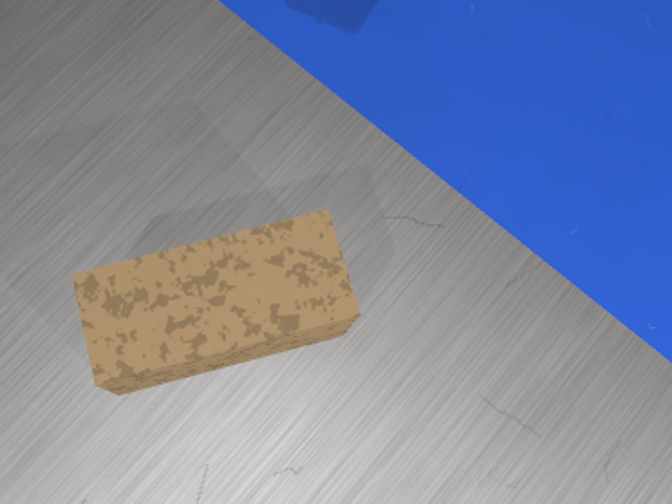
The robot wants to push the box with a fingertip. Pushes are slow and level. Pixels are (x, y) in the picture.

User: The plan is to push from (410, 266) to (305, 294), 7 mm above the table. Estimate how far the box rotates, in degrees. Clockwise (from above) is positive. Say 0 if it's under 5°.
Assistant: 0

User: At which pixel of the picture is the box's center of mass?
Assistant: (217, 307)

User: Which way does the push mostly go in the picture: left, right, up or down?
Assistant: left
